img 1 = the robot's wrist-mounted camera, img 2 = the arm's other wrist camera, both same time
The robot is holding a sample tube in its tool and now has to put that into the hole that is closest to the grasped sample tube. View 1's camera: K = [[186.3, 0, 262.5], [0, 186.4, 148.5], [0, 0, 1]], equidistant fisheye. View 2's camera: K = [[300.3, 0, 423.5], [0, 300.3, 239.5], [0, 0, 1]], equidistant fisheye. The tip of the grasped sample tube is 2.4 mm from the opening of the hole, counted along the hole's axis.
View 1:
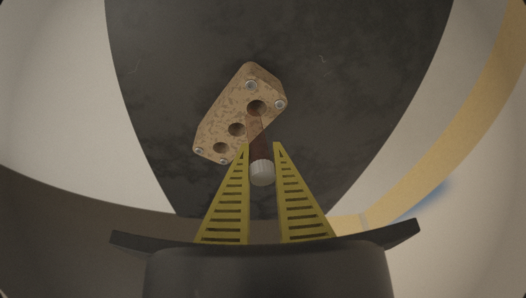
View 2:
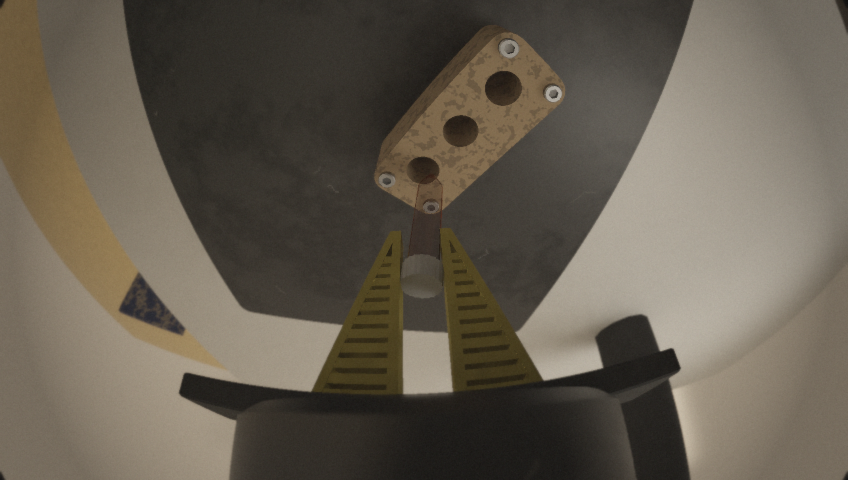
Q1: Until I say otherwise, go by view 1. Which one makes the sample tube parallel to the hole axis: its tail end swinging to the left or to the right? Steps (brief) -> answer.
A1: Leading end at (251, 110)
30 mm back along its center line: (257, 145)
If it were straight, that would be at (253, 146)
The difference has a component of 4.1 px to the right
At about 2.1 px/mm, that's 4.1 / 2.1 = 2.0 mm
Its tail end leans asin(2.0 / 30) = 4° that way, so its leading end points to the left
Answer: Left
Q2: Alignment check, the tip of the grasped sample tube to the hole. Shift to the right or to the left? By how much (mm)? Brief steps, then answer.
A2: Leading end at (251, 110), hole at (256, 108)
Gap along the axis ≈ 2.4 mm
Pushed straight in, it lands at (251, 107)
Its miss has a component of 5.2 px to the left
Scale that way ≈ 1.65 px/mm
Offset = 5.2 / 1.65 = 3.2 mm
Answer: Right, 3.2 mm
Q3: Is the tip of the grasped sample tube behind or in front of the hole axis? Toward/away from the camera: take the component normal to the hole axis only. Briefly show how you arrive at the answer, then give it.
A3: View 1: leading end at (251, 110), hole at (256, 108)
View 2: leading end at (431, 175), hole at (422, 170)
Let g be the gap along the axis, d the offset away from view 1's camera, and s the offset to the right in view 1
s ≈ -3.1 mm
In view 1 it looks 0.7 mm out along the axis: 0.56 g + 0.83 d + 0.02 s = 0.7
In view 2 it looks 1.8 mm out along the axis: 0.55 g - 0.83 d + 0.06 s = 1.8
Solving: g = 2.5 mm, d = -0.8 mm
Answer: In front
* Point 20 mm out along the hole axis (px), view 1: (258, 129)
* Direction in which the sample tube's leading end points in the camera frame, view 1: [-0.14, -0.72, 0.68]
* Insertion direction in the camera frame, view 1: [-0.08, -0.72, 0.69]
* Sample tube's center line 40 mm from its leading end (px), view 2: (423, 259)
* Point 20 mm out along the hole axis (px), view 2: (422, 204)
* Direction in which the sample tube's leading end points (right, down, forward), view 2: [0.07, -0.72, 0.69]
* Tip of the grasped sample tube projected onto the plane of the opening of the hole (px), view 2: (431, 172)
